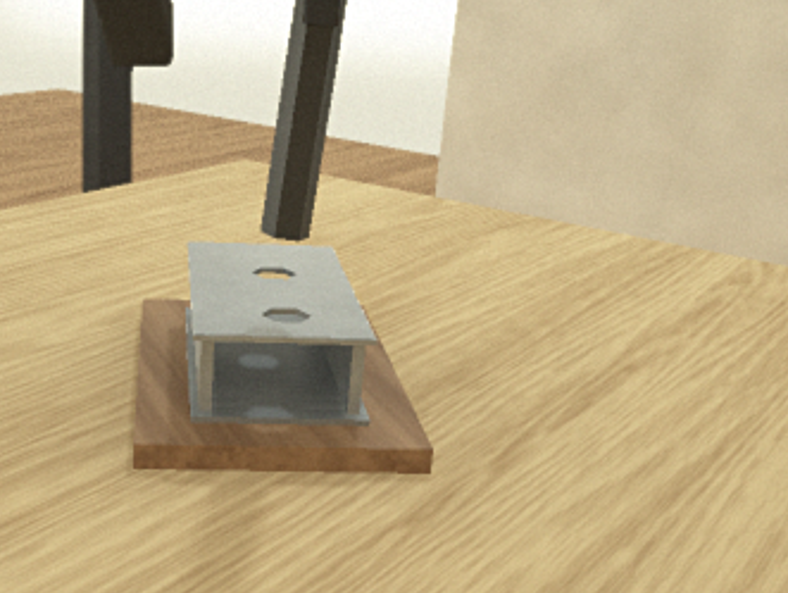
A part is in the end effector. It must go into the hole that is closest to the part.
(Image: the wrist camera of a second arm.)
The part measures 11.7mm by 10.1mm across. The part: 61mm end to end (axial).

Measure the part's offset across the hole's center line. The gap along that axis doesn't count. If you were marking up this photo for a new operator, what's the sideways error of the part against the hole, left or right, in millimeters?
Left, 1.6 mm
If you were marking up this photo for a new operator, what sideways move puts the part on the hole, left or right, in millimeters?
Right, 1.6 mm
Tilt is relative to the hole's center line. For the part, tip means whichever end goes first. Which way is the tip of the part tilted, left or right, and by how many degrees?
Left, 5 degrees
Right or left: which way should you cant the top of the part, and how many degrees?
Left, 5 degrees
